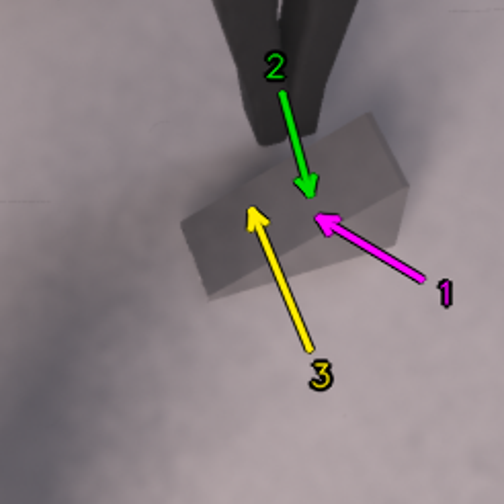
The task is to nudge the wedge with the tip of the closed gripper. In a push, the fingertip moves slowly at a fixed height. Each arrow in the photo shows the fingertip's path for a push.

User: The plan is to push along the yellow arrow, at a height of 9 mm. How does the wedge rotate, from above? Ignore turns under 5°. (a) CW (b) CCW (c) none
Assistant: a
